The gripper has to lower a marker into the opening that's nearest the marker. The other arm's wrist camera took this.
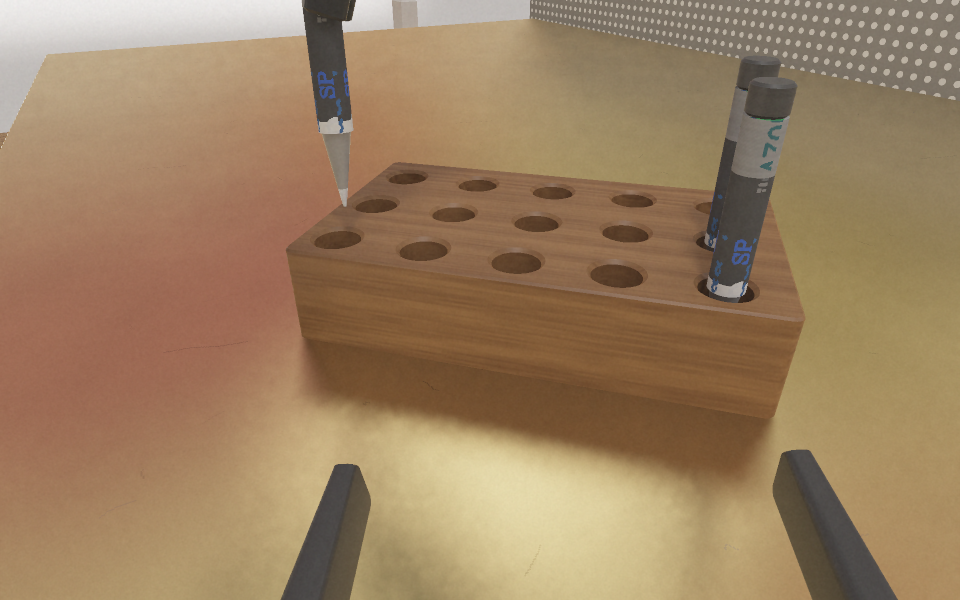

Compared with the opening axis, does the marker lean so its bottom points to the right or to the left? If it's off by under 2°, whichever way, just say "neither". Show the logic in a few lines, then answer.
Bottom at [345, 206]
50 mm back along its center line: [329, 77]
If it were straight, that would be at [328, 79]
The difference has a component of 1.2 px to the right
At about 2.73 px/mm, that's 1.2 / 2.73 = 0.4 mm
Its top leans asin(0.4 / 50) = 0° that way
=> neither
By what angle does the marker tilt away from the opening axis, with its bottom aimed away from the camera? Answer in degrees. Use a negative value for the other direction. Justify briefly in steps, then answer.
If it were straight, the marker would be seen about 68° from end-on
It's seen about 75° from end-on
Its top leans 75 - 68 = 7° further from the camera, so its bottom points nearer to the camera
=> -7
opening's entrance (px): [337, 237]
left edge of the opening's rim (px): [313, 239]
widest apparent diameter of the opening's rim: 47 px
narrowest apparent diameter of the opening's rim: 19 px
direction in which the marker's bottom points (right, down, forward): [0.03, 0.91, 0.42]
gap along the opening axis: 13.9 mm
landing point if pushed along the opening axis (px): [348, 236]
